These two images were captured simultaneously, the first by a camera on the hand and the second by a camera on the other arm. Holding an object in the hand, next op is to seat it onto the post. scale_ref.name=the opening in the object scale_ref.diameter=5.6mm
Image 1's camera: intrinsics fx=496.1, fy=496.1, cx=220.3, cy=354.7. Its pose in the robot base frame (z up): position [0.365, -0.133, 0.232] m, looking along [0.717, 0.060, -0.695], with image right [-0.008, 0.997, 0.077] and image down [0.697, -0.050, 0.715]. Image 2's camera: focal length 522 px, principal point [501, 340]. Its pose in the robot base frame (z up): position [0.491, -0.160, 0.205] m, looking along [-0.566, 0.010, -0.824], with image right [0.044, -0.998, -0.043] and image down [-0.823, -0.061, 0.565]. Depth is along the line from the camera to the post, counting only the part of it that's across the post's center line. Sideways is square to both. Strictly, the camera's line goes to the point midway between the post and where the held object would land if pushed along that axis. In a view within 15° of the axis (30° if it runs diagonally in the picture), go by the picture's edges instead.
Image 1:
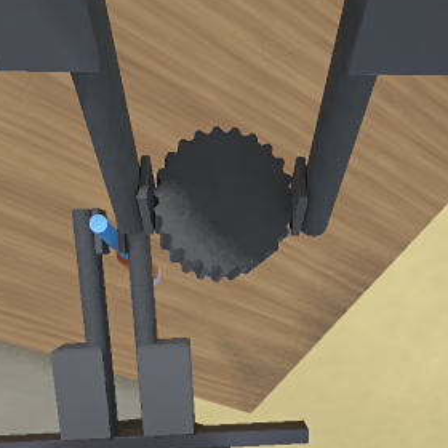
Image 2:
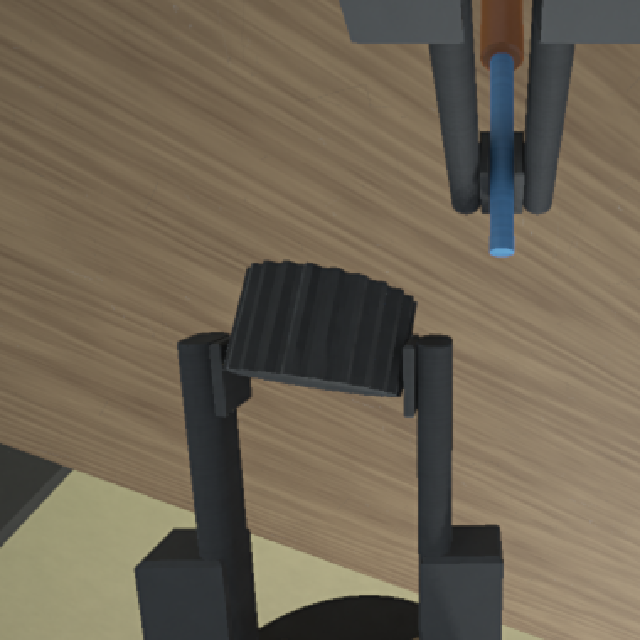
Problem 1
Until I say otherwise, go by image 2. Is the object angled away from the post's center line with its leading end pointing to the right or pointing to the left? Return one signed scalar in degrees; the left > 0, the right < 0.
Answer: -7
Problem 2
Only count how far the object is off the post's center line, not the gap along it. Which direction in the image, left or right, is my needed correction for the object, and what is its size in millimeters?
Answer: Right, 34 mm
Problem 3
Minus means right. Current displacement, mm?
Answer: 34 mm
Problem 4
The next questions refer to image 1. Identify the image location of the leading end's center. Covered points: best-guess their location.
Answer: [215, 220]
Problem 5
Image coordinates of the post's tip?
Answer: [98, 223]
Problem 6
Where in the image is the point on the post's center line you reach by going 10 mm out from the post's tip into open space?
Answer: [89, 214]
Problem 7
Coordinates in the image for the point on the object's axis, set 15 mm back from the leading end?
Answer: [223, 204]
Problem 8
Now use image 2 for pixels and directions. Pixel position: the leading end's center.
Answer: [335, 289]
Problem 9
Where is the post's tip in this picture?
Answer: [501, 252]
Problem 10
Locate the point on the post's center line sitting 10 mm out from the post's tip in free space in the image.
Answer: [501, 297]
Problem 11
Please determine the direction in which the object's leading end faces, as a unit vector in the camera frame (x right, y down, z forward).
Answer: [0.13, -0.97, 0.19]
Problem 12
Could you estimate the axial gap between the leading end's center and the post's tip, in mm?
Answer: 9 mm
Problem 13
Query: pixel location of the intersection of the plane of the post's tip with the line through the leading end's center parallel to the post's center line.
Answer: [338, 247]
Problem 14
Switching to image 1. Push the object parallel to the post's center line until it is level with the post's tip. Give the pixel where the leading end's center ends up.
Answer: [216, 228]
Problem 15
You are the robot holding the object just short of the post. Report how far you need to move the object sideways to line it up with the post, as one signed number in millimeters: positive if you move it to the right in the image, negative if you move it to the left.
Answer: -30 mm
